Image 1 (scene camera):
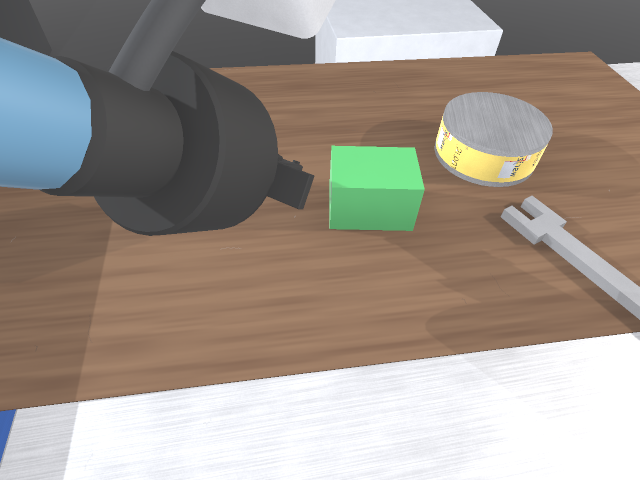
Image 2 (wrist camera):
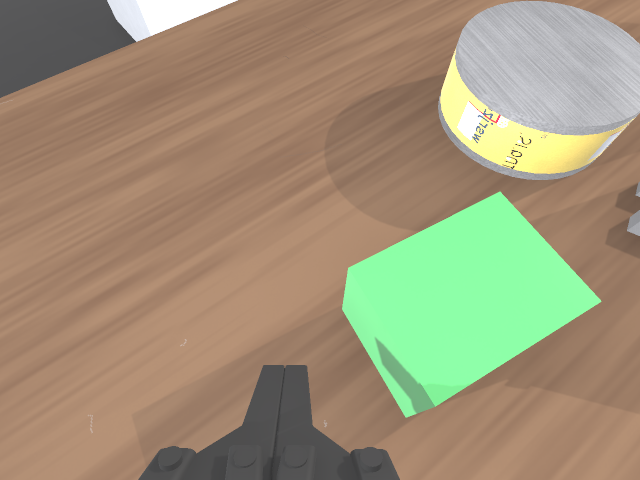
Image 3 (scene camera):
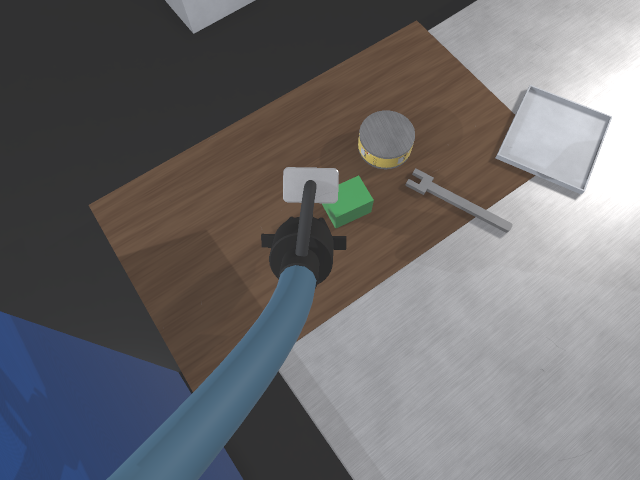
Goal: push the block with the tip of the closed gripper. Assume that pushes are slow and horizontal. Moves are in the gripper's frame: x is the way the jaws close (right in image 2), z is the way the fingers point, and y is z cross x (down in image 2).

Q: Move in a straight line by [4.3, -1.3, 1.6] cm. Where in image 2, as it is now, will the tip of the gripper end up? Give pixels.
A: [427, 312]

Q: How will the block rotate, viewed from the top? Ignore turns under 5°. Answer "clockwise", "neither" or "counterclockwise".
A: neither
